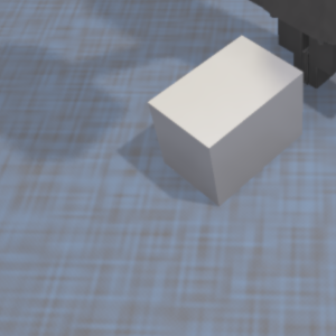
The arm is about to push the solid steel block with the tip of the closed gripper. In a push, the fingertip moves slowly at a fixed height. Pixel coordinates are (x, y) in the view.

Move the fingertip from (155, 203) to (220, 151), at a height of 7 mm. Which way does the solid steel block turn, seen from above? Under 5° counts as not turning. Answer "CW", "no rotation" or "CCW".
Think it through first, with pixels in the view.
In the view, it goes mostly right.
The center of mass is at (230, 119). Projected to the push's height, it's at (233, 140).
The push's line passes through the center of mass.
Pushing right, through the center of mass, slides it with almost no turn.
Answer: no rotation
